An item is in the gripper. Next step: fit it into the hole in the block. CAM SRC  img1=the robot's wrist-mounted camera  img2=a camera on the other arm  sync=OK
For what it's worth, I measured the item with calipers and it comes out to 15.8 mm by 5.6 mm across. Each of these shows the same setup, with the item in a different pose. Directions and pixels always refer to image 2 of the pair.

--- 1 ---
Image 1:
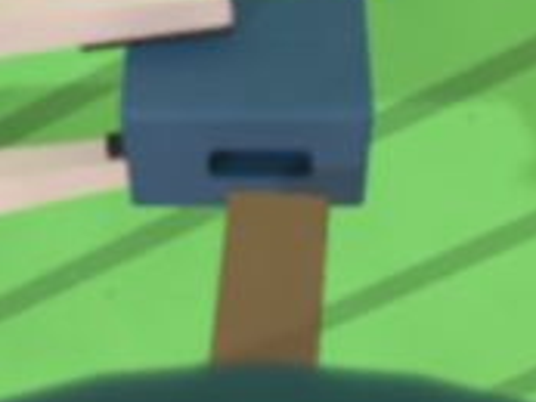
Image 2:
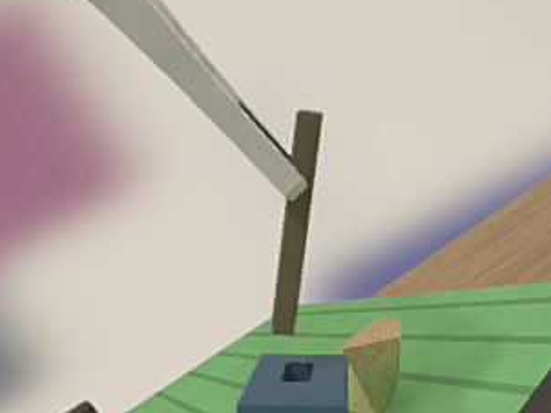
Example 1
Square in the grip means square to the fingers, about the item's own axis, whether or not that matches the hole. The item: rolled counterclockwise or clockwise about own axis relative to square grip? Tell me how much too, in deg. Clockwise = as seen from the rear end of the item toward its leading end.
Counterclockwise, 2 deg
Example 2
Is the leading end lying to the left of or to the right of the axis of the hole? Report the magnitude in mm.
Left, 3.3 mm
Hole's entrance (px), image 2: (297, 371)
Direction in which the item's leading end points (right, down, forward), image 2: [-0.12, 0.93, 0.35]

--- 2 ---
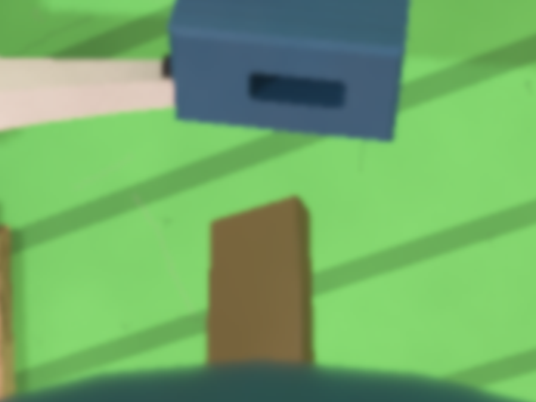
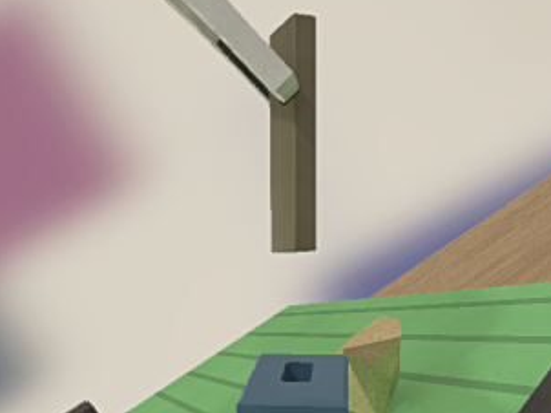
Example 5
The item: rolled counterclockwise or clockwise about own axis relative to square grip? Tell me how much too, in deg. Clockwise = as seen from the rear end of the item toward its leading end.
Counterclockwise, 26 deg
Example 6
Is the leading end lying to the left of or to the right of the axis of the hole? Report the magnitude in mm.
Left, 1.1 mm
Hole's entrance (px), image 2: (297, 371)
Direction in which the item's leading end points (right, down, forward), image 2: [0.01, 0.99, 0.12]

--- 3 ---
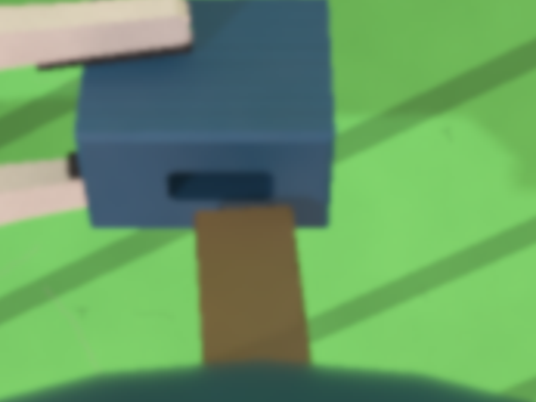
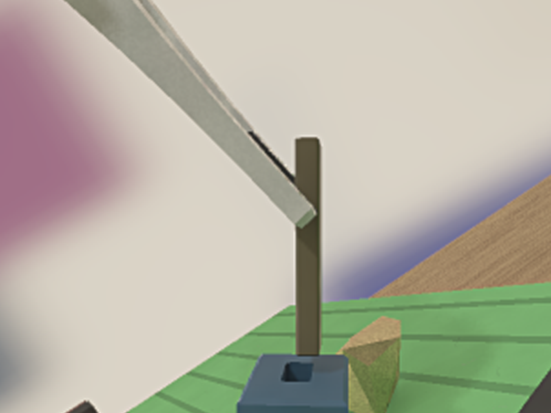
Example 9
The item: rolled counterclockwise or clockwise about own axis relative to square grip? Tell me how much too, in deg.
0 deg
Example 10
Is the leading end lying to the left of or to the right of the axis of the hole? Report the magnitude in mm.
Right, 2.8 mm
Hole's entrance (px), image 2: (297, 371)
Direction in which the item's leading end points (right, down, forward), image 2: [0.01, 0.98, 0.18]

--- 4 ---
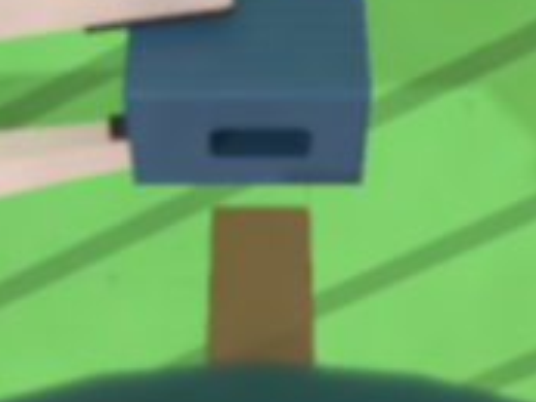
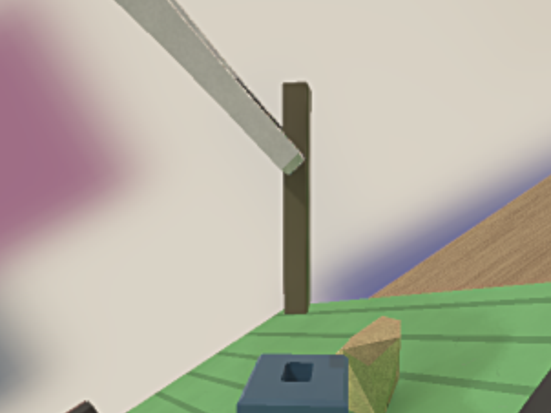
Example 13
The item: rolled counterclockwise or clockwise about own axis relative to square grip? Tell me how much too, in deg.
0 deg
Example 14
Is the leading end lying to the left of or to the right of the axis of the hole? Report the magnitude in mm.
0.0 mm
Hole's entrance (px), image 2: (297, 371)
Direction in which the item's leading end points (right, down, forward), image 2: [0.01, 0.97, 0.25]

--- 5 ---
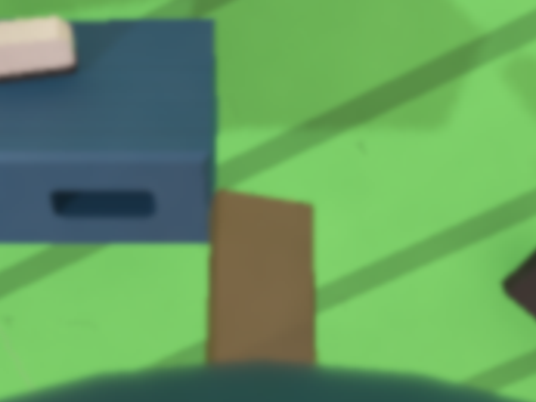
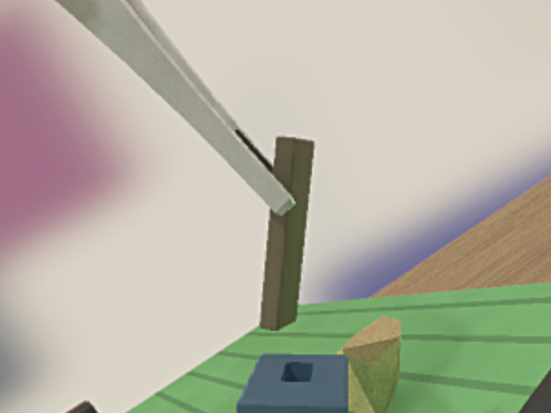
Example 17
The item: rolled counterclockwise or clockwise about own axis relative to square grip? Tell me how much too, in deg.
Clockwise, 16 deg
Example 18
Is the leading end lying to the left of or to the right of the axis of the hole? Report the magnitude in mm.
Left, 5.0 mm
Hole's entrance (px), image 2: (297, 371)
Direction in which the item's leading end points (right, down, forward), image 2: [-0.10, 0.96, 0.27]

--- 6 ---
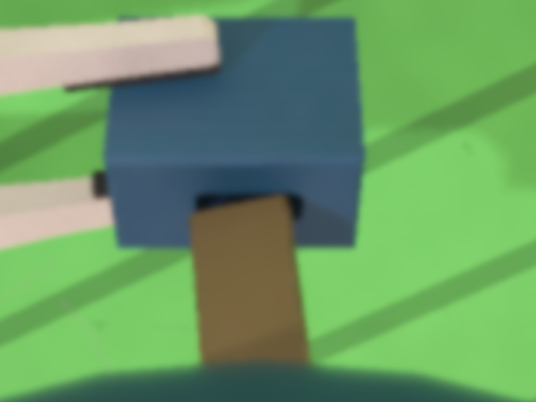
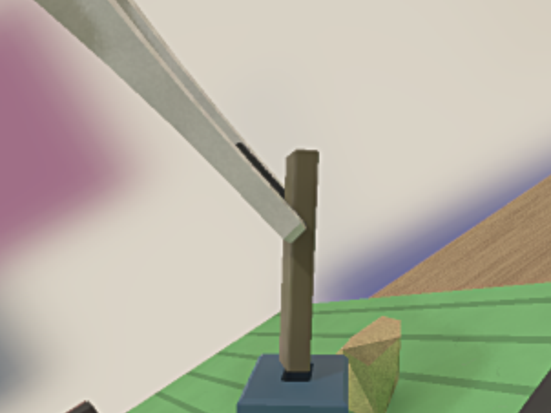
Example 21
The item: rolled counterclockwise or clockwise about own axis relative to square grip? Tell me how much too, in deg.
Counterclockwise, 12 deg
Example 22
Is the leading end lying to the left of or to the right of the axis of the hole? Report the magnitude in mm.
Left, 1.0 mm
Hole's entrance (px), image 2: (297, 371)
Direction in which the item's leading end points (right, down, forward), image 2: [-0.04, 0.99, 0.16]
